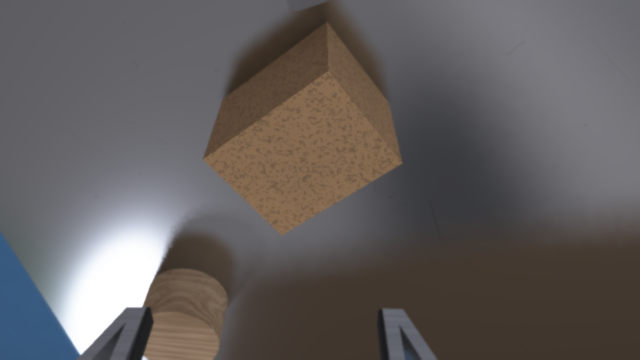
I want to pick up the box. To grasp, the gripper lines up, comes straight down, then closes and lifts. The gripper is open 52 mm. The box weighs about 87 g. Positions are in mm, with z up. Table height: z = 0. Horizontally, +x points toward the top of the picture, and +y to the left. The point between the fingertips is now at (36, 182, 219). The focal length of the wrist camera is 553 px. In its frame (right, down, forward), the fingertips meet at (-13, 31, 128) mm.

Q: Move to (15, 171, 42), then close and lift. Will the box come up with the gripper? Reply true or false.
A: false

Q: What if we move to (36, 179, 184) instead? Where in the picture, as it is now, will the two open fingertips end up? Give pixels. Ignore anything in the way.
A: (195, 220) and (379, 222)

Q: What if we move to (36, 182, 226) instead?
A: (145, 336) and (380, 338)

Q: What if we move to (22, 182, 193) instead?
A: (184, 279) and (366, 281)

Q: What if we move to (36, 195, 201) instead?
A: (120, 259) and (321, 261)

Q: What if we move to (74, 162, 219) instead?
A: (226, 180) and (496, 183)

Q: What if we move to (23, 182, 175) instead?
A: (195, 235) and (362, 236)
